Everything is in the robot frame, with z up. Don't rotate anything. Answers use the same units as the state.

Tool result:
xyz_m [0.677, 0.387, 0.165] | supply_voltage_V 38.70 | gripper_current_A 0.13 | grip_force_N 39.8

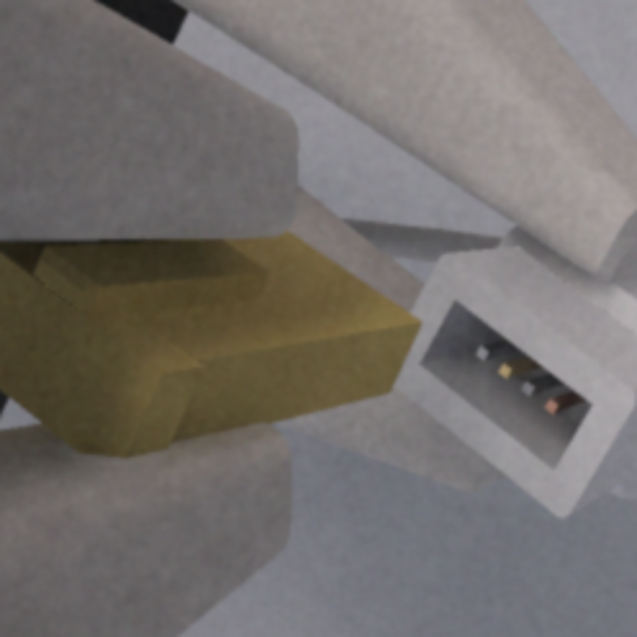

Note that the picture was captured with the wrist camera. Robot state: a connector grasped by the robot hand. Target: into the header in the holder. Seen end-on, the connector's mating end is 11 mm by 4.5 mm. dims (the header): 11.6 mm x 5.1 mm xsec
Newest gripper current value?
0.13 A
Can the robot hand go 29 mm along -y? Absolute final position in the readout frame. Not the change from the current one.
[0.677, 0.358, 0.165]
